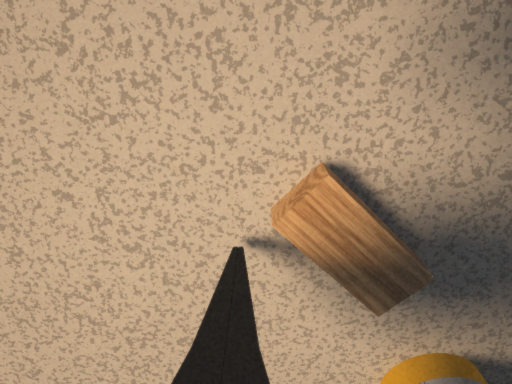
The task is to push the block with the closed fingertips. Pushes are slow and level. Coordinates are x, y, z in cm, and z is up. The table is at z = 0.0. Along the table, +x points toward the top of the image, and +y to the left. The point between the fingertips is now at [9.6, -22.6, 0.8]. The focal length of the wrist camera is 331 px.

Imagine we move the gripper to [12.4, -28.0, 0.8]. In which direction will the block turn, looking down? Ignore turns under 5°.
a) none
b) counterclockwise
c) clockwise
c
